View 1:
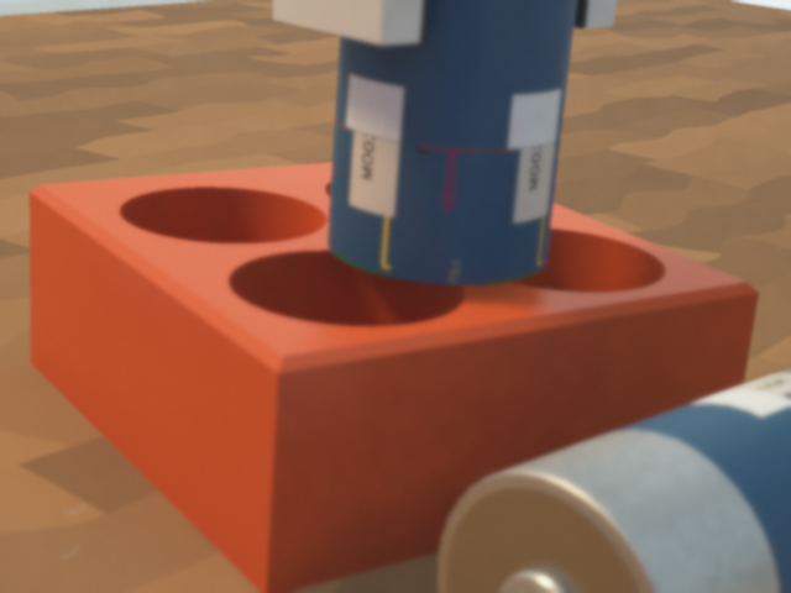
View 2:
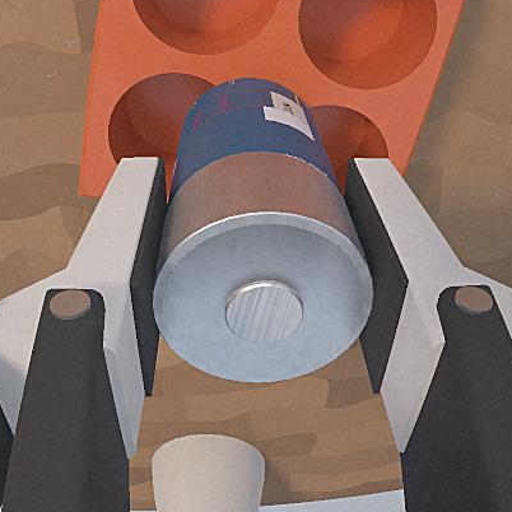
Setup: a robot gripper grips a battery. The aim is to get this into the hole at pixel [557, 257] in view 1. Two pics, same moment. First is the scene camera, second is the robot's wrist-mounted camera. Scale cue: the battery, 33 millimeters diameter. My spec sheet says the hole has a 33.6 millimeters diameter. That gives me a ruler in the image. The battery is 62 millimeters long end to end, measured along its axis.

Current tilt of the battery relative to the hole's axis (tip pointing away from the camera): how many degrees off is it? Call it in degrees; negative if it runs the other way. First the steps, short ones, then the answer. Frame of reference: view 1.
Tip at (436, 251)
30 mm back along its center line: (454, 51)
If it were straight, that would be at (454, 51)
The difference has a component of 0.0 px towards the camera
At about 1.14 px/mm, that's 0.0 / 1.14 = 0.0 mm
Its back end leans asin(0.0 / 30) = 0° that way
Answer: 0

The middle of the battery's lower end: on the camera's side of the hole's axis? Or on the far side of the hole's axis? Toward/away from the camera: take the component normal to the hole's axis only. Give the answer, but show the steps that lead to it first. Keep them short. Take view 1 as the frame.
View 1: tip at (436, 251), hole at (557, 257)
View 2: tip at (248, 142), hole at (325, 167)
Let g be the gap along the axis, d the offset away from view 1's camera, and s the offset to the right in view 1
s ≈ -18.4 mm
In view 1 it looks -1.1 mm out along the axis: 0.96 g + 0.29 d + 0.01 s = -1.1
In view 2 it looks -15.2 mm across the axis (right is positive): 0.96 d + 0.28 s = -15.2
Solving: g = 2.2 mm, d = -10.5 mm
Answer: Camera's side

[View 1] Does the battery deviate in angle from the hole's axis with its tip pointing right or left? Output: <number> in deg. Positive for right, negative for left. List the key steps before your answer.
Tip at (436, 251)
30 mm back along its center line: (454, 51)
If it were straight, that would be at (454, 51)
The difference has a component of 0.2 px left
At about 6.99 px/mm, that's 0.2 / 6.99 = 0.0 mm
Its back end leans asin(0.0 / 30) = 0° that way
Answer: 0
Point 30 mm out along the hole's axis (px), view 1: (579, 66)
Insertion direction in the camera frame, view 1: [-0.08, 0.94, 0.32]
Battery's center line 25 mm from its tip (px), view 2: (253, 191)
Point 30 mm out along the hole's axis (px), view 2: (348, 230)
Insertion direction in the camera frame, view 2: [0.00, -0.51, 0.86]
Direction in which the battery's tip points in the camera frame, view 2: [0.00, -0.51, 0.86]
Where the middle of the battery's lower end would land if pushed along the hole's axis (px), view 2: (248, 138)
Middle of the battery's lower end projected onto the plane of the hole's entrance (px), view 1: (435, 265)

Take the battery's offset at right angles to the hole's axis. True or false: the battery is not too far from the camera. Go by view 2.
True

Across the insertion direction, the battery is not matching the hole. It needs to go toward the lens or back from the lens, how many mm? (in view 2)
Back from the lens, 12.6 mm.
